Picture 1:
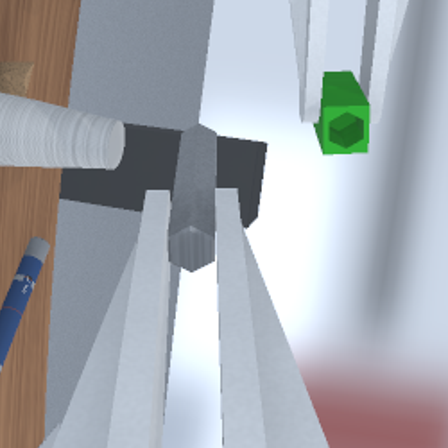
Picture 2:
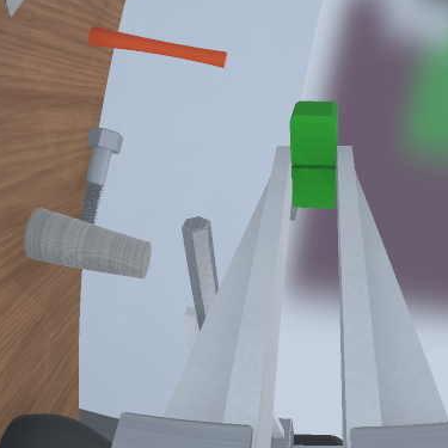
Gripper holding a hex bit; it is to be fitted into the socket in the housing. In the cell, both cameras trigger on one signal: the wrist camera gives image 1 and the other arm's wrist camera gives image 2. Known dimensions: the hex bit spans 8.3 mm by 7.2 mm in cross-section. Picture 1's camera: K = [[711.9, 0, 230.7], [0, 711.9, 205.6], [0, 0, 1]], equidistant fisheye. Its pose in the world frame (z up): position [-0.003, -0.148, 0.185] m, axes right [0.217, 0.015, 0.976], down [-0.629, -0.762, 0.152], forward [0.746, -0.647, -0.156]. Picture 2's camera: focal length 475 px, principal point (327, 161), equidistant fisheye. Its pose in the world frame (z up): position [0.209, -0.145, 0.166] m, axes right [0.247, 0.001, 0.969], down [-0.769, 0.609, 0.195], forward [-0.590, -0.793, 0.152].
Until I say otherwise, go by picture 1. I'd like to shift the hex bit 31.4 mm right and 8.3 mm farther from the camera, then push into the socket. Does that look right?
Not yet. Tilt the hex bit's tail end 3° farther from the camera, pivoting on its tip. Roll it 2° counterclockwise, as seen from its tail end. Then make that move, and slide it straight in.
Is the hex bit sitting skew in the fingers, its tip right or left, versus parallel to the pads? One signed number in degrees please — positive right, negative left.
+1
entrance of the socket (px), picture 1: (346, 130)
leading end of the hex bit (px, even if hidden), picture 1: (199, 140)
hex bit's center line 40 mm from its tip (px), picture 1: (192, 234)
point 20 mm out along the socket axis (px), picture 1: (363, 171)
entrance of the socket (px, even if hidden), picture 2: (315, 195)
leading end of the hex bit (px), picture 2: (195, 222)
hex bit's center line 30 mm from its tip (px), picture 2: (208, 306)
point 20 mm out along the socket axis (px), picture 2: (316, 256)
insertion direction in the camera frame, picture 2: [0.00, -0.89, -0.46]
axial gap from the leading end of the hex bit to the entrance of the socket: 8.3 mm
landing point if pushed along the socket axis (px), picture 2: (191, 196)
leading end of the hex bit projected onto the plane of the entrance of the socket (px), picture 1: (199, 125)
